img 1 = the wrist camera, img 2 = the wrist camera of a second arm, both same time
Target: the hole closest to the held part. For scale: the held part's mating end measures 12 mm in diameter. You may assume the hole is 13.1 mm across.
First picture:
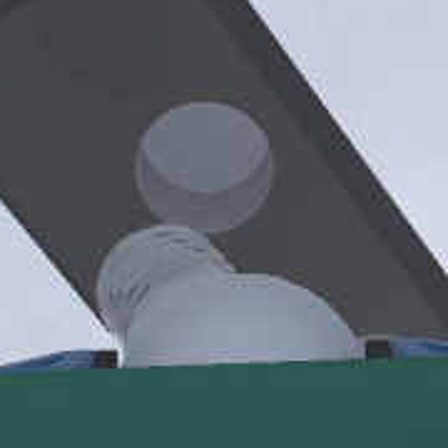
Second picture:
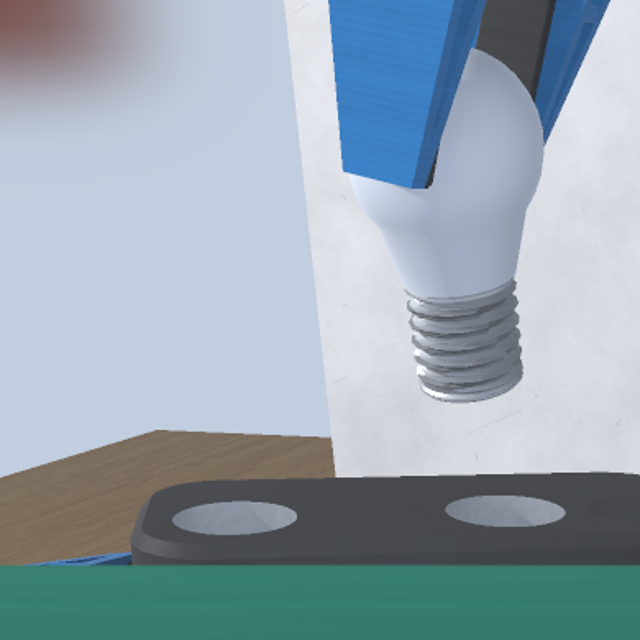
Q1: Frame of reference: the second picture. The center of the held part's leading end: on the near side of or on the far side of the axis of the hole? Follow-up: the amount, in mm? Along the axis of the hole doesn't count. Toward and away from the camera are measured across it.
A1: far side, 6.4 mm

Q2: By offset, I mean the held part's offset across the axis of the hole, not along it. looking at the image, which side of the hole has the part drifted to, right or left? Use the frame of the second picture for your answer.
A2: left

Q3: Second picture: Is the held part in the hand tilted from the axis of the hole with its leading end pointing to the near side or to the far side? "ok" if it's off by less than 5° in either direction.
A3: far side

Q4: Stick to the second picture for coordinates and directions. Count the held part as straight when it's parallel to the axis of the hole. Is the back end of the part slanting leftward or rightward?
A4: It slants leftward.
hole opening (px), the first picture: [204, 169]
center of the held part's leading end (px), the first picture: [158, 284]
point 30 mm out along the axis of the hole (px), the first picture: [203, 290]
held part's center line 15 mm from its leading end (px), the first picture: [207, 351]
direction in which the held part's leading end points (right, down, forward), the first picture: [-0.31, -0.39, 0.87]
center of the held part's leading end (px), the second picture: [471, 381]
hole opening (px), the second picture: [505, 510]
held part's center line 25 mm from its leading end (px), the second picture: [444, 148]
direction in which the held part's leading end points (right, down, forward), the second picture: [0.13, 0.82, 0.55]
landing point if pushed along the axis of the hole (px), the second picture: [468, 494]
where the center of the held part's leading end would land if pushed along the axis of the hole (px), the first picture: [162, 233]
